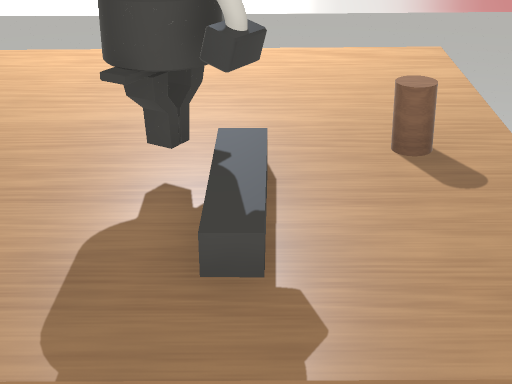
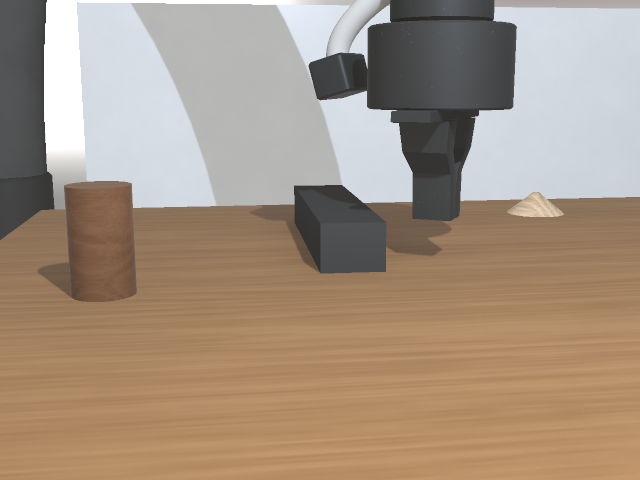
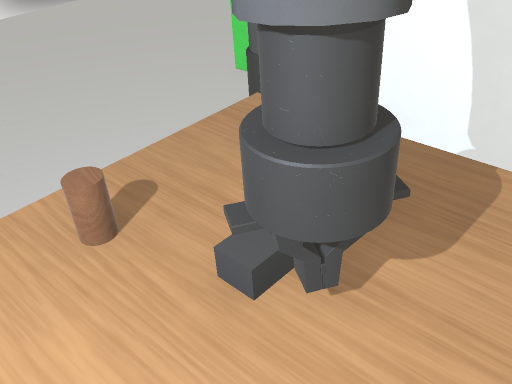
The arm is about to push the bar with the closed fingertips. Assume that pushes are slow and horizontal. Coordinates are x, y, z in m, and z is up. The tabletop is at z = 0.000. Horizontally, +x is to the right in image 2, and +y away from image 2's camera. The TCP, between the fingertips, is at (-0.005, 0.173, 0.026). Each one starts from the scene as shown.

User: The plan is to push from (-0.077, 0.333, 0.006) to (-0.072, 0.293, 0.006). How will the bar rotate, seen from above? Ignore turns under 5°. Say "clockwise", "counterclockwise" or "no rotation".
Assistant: no rotation

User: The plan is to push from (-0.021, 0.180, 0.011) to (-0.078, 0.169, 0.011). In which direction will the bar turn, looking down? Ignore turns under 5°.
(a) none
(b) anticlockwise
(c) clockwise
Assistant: c

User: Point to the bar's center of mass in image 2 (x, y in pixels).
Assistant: (333, 222)
